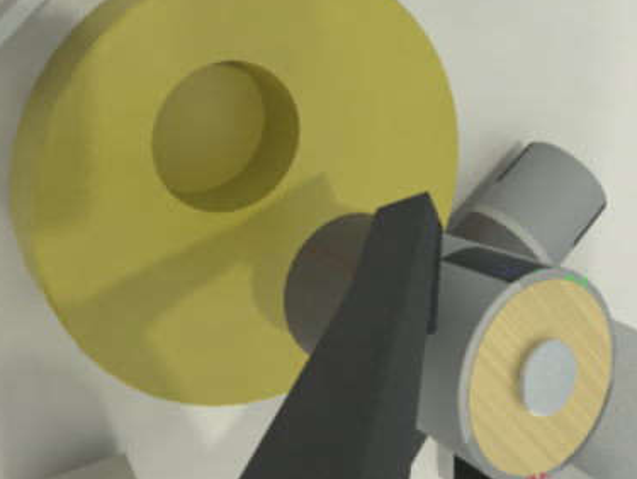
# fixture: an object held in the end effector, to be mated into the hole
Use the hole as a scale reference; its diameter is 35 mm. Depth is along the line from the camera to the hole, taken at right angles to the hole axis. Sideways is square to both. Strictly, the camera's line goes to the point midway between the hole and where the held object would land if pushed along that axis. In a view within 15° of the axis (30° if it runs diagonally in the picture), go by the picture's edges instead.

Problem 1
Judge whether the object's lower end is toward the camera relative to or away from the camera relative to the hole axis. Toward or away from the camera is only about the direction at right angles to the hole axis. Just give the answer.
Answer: away

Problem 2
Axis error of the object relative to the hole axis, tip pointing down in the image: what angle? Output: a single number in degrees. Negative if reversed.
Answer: 4

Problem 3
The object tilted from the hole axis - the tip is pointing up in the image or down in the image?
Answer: down

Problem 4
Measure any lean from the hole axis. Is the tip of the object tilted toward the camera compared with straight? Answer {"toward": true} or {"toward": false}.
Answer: {"toward": false}

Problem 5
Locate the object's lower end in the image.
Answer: x=353, y=287

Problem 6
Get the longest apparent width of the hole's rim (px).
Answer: 157 px

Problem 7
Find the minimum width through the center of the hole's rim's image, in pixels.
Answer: 142 px

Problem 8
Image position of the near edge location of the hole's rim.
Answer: x=165, y=99

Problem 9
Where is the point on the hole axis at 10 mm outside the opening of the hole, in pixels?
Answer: x=249, y=145

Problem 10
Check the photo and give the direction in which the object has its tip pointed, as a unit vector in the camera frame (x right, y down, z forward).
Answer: [-0.59, -0.01, 0.81]

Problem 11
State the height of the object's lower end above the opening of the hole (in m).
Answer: 0.0270 m

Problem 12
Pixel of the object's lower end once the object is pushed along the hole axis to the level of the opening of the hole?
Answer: x=294, y=251

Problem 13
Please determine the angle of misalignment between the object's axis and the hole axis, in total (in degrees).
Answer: 8°
